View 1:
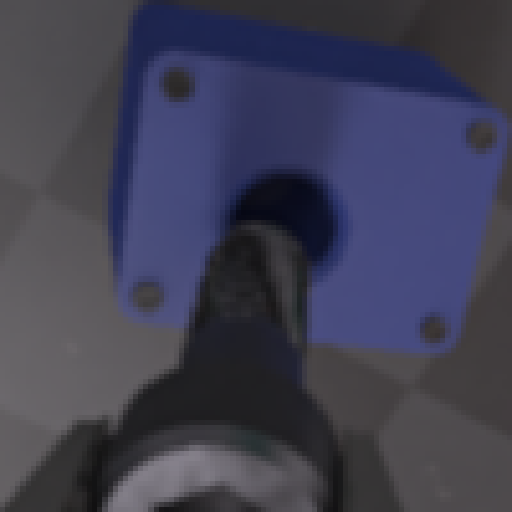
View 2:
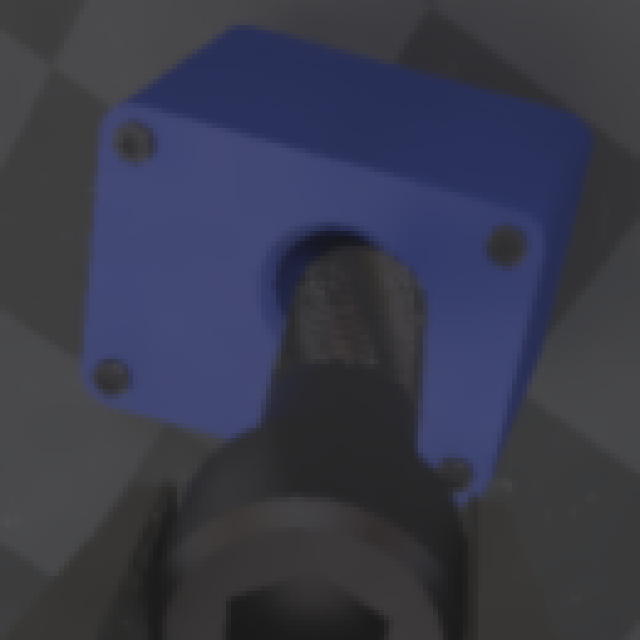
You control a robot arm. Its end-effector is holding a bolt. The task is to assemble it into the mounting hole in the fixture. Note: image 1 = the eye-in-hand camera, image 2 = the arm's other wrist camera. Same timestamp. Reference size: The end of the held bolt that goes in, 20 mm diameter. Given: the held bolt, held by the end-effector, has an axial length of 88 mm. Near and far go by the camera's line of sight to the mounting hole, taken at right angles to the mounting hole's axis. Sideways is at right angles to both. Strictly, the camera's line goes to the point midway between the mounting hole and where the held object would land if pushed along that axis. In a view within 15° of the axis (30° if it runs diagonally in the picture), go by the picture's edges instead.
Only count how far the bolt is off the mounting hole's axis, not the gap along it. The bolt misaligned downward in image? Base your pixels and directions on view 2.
No
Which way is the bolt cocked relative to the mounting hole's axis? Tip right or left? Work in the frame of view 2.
left
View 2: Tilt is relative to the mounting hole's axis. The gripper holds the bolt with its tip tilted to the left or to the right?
The tip is tilted to the left.
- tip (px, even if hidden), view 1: (257, 274)
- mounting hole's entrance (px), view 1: (285, 230)
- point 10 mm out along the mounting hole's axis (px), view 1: (293, 248)
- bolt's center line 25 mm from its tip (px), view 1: (248, 331)
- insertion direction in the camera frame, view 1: [-0.24, -0.45, 0.86]
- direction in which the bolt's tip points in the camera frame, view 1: [-0.04, -0.48, 0.88]
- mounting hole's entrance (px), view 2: (336, 300)
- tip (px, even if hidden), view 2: (360, 307)
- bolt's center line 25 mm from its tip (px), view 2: (348, 379)
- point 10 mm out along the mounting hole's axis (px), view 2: (317, 325)
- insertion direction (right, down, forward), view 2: [0.17, -0.48, 0.86]
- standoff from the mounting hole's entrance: 11.3 mm
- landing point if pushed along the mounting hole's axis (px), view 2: (379, 279)
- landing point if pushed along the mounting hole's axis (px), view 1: (249, 253)
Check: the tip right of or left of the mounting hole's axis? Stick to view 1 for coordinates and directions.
left
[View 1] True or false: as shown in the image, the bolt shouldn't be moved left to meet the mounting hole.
True
